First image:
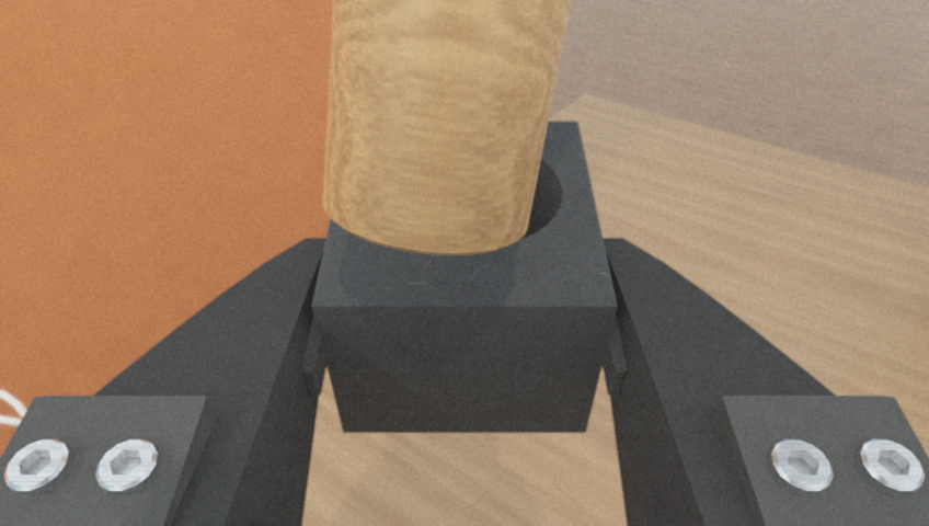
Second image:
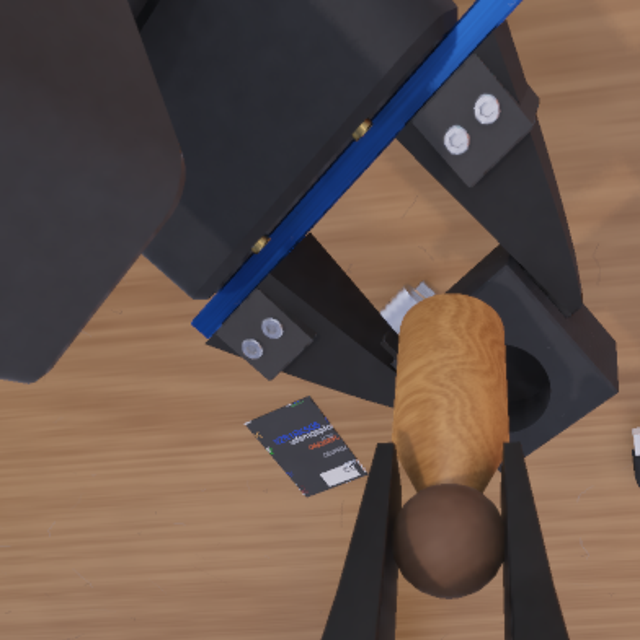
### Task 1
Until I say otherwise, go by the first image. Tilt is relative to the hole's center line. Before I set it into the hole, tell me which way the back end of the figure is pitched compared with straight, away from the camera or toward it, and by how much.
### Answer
Away from the camera by 20°
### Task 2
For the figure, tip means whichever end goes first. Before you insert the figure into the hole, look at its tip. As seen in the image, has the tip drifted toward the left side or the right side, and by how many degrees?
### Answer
The left side, 8 degrees
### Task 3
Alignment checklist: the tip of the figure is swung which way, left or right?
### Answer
left
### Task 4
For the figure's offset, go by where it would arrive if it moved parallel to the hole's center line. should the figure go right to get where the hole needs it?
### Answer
yes
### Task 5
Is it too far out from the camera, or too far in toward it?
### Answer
Too far in toward the camera, 21.0 mm.
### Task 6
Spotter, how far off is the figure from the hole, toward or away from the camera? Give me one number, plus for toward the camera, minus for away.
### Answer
+21.0 mm
